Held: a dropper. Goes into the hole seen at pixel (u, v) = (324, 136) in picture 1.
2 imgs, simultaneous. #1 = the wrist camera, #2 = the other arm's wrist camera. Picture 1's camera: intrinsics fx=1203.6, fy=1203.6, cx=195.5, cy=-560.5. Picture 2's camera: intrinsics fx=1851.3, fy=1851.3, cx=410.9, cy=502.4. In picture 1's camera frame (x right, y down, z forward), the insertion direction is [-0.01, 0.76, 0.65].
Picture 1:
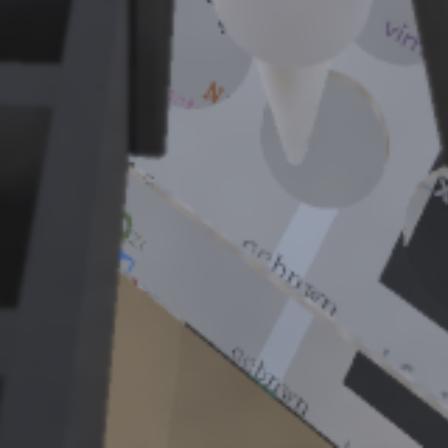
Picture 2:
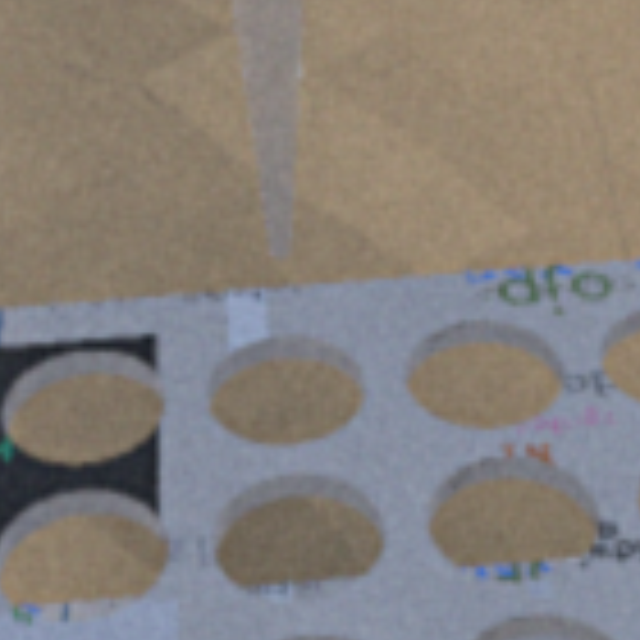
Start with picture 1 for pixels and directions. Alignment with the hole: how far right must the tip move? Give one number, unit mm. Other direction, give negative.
3.1

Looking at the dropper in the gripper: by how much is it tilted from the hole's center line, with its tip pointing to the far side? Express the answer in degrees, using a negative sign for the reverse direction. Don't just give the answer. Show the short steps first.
If it were straight, the dropper would be seen about 19° from end-on
It's seen about 15° from end-on
Its top leans 19 - 15 = 4° to the near side, so its tip points to the far side
=> 4

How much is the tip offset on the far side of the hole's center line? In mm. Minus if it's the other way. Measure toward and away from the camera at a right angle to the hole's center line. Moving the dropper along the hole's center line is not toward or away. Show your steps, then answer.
Picture 1: tip at (295, 155), hole at (324, 136)
Picture 2: tip at (280, 252), hole at (285, 389)
Let g be the gap along the axis, d the offset away from picture 1's camera, and s the offset to the right in picture 1
s ≈ -3.1 mm
In picture 1 it looks -2.8 mm out along the axis: 0.34 g + 0.94 d + 0.02 s = -2.8
In picture 2 it looks 13.7 mm out along the axis: 0.73 g - 0.64 d - 0.22 s = 13.7
Solving: g = 11.6 mm, d = -7.1 mm
=> -7.1

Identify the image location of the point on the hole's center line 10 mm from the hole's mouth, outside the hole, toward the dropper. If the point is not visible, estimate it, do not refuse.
(330, 105)

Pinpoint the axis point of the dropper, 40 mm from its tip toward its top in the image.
(292, 25)

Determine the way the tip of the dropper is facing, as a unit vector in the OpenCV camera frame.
[0.06, 0.72, 0.69]

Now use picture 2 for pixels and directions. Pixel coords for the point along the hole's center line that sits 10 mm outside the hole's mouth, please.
(279, 314)

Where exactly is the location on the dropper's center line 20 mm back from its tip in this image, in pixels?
(271, 73)

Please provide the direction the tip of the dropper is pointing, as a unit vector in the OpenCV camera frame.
[-0.01, 0.75, 0.66]

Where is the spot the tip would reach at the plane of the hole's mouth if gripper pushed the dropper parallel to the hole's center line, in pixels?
(287, 338)

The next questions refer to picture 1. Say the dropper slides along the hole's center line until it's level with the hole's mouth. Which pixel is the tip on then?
(289, 189)

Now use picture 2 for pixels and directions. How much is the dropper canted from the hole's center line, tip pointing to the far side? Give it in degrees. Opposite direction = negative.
-5

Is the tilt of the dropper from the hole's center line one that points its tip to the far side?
No

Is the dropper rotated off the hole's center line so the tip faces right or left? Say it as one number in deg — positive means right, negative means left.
-2

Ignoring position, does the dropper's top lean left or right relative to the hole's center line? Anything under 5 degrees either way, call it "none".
none
